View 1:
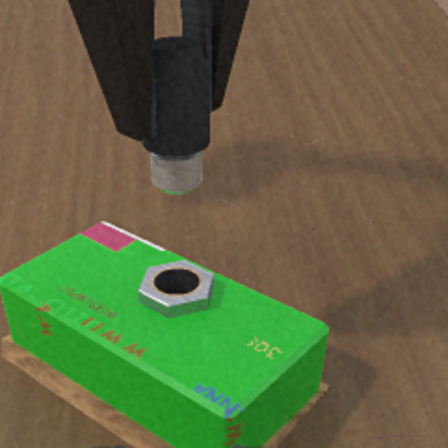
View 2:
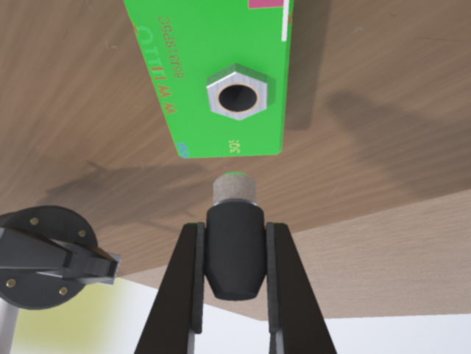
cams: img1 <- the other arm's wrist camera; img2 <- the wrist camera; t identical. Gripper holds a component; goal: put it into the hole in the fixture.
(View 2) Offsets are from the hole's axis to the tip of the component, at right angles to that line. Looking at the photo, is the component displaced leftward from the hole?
Yes
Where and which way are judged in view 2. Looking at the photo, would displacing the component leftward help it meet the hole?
No
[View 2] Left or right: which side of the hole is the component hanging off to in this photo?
left
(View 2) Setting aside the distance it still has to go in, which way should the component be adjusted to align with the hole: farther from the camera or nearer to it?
Nearer
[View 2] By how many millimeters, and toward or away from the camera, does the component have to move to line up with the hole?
2.6 mm toward the camera.
